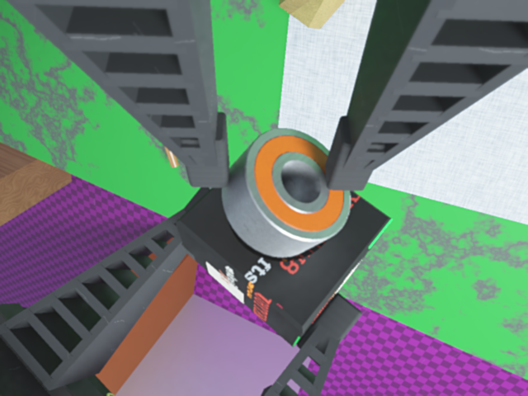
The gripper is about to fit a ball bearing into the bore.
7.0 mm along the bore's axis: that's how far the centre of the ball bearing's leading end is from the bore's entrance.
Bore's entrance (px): (281, 209)
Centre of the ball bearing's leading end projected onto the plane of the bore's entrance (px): (272, 213)

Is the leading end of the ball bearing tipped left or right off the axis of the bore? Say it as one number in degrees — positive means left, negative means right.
+26

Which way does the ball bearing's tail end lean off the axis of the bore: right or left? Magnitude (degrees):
26° right
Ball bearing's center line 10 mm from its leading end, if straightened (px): (276, 185)

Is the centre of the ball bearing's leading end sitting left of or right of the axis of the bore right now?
Left

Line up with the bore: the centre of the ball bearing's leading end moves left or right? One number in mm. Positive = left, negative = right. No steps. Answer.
-2

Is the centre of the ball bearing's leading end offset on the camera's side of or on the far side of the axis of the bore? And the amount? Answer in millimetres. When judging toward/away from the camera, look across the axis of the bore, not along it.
1 mm to the camera's side
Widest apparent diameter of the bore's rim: 108 px
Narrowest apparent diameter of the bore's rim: 97 px
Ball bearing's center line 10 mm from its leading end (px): (292, 188)
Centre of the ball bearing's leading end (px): (274, 202)
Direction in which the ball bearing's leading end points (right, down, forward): [-0.47, 0.38, 0.80]
